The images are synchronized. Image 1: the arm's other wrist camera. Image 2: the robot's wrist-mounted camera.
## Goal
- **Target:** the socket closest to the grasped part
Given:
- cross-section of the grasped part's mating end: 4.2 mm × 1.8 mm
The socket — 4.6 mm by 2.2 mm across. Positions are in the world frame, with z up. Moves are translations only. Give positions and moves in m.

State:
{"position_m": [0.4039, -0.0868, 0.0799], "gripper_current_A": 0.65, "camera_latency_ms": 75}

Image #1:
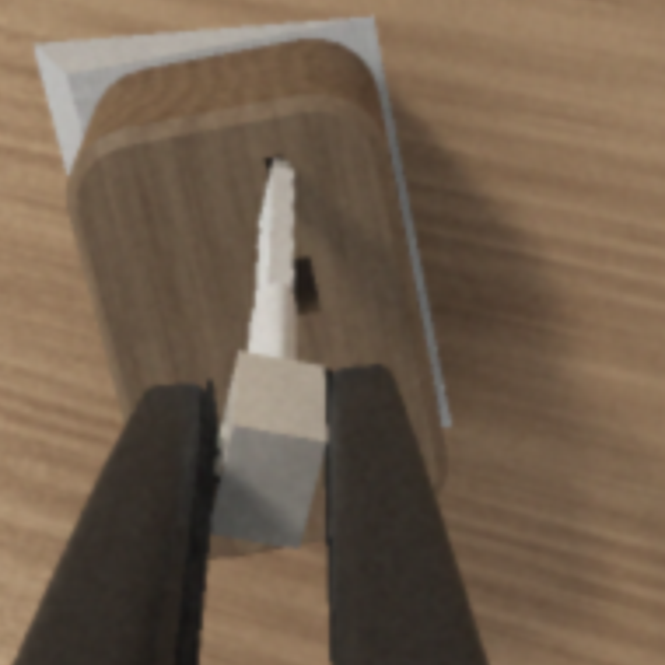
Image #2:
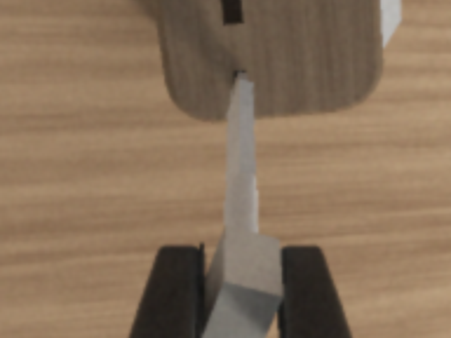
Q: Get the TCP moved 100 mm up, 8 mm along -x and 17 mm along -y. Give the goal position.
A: [0.3959, -0.1038, 0.1799]
